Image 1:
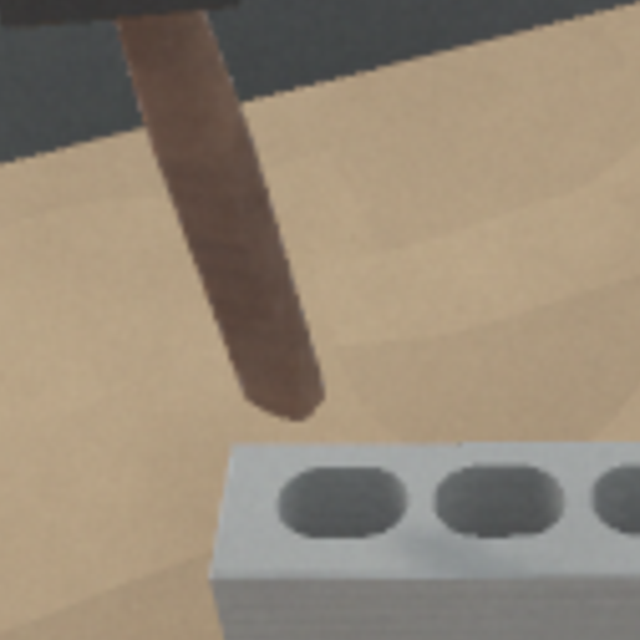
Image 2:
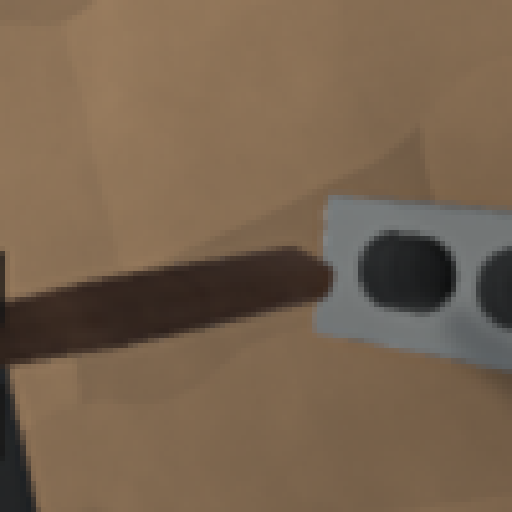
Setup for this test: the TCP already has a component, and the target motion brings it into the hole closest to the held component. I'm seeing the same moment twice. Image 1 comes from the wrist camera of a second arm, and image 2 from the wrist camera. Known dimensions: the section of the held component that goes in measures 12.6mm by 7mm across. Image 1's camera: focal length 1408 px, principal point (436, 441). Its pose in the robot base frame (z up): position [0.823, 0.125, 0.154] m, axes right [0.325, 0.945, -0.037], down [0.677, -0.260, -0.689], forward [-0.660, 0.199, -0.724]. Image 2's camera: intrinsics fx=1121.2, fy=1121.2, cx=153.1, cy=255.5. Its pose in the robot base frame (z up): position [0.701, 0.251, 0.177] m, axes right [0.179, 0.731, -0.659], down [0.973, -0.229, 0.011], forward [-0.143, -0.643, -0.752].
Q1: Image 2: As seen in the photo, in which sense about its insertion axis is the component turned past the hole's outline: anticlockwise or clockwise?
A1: clockwise

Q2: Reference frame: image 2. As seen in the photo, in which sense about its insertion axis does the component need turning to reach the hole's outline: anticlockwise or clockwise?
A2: anticlockwise
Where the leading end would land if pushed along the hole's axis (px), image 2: (377, 268)
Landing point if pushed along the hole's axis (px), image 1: (304, 501)
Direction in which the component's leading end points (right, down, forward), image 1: [0.12, 0.60, 0.79]
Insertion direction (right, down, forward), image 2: [0.66, -0.01, 0.75]
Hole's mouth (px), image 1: (342, 501)
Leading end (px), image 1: (289, 407)
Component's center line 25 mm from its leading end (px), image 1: (249, 287)
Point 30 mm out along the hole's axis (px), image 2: (315, 276)
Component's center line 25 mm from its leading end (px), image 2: (219, 290)
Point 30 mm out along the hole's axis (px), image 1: (323, 358)
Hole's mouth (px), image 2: (405, 272)
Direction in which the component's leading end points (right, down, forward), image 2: [0.72, -0.12, 0.68]
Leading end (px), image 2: (317, 270)

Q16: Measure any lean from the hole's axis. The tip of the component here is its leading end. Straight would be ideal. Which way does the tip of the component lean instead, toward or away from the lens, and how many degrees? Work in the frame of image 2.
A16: Toward the lens, 6°

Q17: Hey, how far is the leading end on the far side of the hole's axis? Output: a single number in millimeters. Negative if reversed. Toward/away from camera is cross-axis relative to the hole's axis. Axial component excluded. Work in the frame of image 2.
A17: 5.8

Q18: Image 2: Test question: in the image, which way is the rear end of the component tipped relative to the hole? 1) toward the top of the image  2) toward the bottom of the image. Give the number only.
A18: 2

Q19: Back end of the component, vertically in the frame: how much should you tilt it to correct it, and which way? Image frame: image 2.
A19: 6°, up

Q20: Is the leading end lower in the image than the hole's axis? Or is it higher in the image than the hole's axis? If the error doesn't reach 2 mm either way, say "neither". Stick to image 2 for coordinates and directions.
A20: neither

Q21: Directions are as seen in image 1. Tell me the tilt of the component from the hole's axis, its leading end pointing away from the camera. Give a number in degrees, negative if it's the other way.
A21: 6

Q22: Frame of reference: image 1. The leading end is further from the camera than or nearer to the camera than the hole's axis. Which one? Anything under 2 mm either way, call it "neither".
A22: neither
